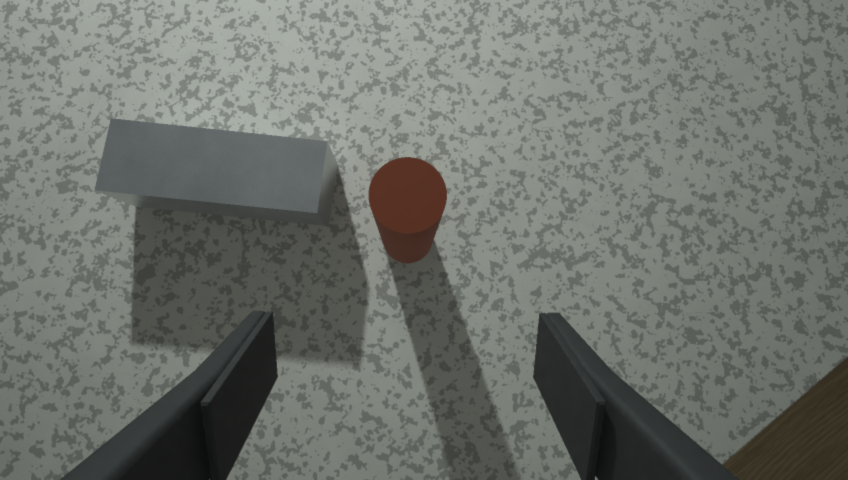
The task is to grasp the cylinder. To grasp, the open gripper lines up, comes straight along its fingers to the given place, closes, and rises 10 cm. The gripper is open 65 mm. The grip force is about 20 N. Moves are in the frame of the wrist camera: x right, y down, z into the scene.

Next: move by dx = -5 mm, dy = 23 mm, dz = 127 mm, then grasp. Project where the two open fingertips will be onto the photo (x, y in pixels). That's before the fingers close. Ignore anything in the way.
(345, 331) and (467, 332)

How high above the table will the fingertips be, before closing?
71 mm

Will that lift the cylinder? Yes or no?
No
